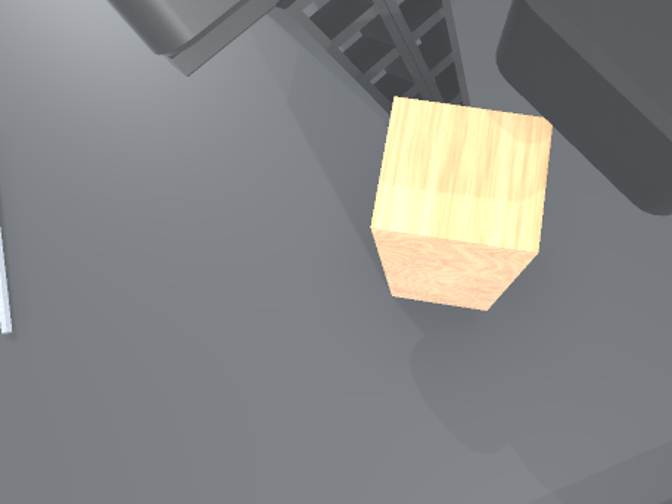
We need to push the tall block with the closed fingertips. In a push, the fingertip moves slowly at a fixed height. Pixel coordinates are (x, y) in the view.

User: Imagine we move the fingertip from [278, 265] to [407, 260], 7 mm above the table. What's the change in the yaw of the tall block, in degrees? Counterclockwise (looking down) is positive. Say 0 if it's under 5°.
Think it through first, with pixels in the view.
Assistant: In the view, it goes mostly right.
The center of mass is at [452, 230]. Projected to the push's height, it's at [445, 259].
The push's line passes through the center of mass.
Pushing right, through the center of mass, slides it with almost no turn.
Answer: 0
